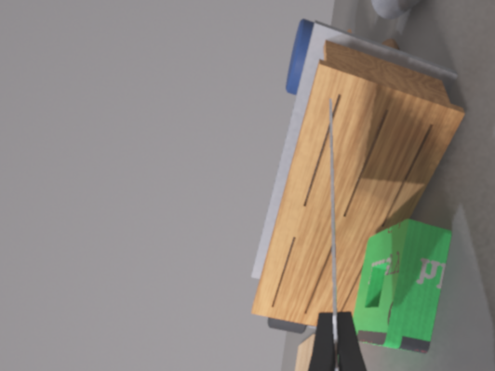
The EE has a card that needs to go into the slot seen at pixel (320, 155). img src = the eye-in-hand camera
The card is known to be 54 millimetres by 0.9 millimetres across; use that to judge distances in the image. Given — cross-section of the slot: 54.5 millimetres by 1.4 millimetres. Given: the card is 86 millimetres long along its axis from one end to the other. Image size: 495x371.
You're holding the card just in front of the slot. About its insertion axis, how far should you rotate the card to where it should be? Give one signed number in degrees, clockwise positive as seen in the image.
+20°
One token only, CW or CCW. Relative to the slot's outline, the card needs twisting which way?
CW
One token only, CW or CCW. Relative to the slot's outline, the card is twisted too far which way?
CCW
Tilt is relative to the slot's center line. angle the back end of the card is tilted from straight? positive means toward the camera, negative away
-12°
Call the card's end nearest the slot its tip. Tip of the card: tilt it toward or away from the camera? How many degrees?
Away, 12°
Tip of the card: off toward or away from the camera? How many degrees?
Toward, 12°
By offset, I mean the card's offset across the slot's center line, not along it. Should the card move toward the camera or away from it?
away
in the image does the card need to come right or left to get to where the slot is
left
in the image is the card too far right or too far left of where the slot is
too far right
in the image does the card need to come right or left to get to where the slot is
left
